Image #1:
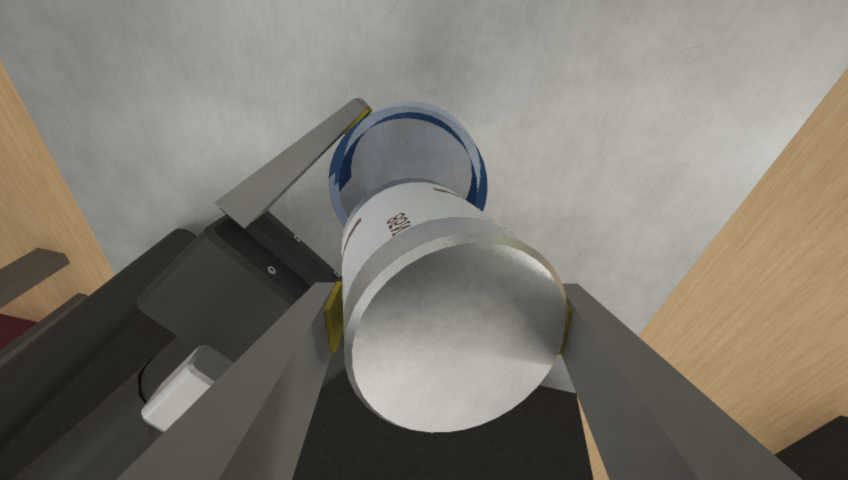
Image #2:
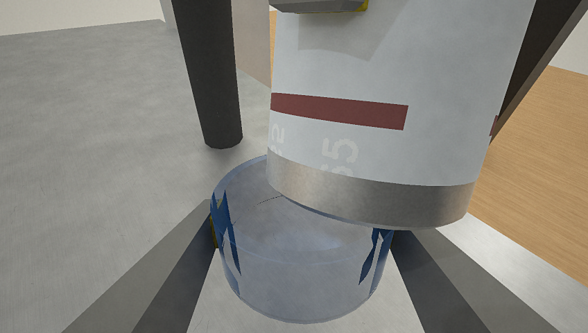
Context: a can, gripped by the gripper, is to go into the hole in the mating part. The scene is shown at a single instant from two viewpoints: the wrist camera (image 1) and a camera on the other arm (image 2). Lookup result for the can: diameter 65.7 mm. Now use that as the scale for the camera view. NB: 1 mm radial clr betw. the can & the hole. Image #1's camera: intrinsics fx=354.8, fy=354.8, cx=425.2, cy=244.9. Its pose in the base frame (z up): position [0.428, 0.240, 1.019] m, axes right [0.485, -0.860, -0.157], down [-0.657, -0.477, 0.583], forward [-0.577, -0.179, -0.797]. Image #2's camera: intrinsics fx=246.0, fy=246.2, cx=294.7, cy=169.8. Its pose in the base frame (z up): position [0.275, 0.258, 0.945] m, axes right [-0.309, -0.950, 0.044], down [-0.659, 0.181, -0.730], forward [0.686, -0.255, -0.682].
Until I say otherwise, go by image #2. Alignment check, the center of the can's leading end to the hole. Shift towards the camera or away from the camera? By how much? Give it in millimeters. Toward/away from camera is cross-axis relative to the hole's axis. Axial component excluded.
away, 11.0 mm
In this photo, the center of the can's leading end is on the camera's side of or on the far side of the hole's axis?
camera's side
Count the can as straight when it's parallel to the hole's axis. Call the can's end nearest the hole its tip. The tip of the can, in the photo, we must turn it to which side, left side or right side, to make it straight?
right
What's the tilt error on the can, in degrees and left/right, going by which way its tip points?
3° left
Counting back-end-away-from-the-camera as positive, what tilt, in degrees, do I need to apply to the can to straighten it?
-15 degrees
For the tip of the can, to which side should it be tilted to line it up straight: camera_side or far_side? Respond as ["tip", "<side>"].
["tip", "far_side"]
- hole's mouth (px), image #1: [407, 191]
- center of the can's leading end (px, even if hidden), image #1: [410, 244]
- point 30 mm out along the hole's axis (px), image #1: [402, 213]
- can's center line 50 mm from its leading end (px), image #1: [436, 293]
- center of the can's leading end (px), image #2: [357, 185]
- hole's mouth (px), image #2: [303, 189]
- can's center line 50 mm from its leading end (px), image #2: [385, 29]
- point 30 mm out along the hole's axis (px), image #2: [304, 122]
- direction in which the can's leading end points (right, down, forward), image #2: [-0.10, 0.95, 0.28]
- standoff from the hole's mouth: 11.6 mm
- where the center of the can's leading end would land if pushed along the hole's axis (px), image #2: [353, 210]
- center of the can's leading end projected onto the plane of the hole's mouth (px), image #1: [412, 235]
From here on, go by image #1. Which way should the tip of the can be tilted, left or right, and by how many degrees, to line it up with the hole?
Right, 13 degrees
